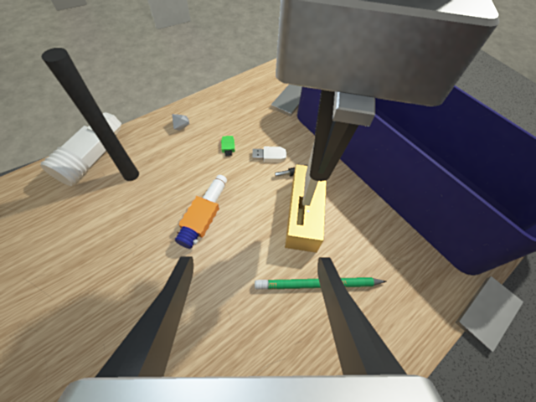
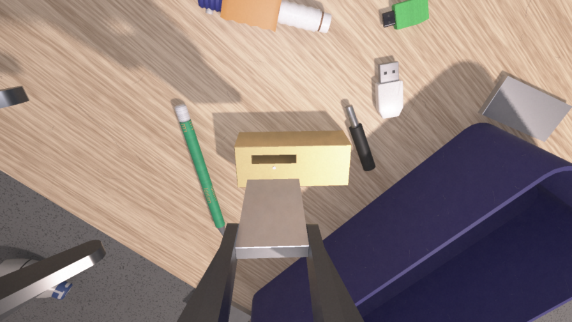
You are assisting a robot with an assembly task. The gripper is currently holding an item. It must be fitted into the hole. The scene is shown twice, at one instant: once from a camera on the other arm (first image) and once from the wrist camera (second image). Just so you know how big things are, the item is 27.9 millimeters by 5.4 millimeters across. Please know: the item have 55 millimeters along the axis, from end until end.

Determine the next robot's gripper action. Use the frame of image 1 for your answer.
It's lined up and straight, so push it straight in.
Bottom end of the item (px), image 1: (307, 190)
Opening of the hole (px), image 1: (301, 210)
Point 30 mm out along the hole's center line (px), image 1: (307, 191)
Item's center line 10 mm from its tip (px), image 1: (309, 182)
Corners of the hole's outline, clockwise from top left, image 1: (299, 195), (306, 196), (303, 226), (296, 224)
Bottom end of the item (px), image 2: (273, 183)
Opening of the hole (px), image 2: (274, 159)
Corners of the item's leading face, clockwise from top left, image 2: (247, 179), (299, 178), (299, 187), (247, 188)
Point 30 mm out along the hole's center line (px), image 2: (273, 181)
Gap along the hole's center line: 32.1 mm
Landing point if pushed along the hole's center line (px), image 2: (273, 159)
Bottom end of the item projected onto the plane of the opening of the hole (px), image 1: (301, 210)
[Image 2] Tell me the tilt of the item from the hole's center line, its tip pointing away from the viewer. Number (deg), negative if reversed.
0
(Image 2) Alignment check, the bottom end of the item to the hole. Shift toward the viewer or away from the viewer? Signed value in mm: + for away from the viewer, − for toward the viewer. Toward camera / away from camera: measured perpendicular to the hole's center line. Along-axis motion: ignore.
0.1
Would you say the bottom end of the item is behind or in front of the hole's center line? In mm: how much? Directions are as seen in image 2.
0.1 mm in front
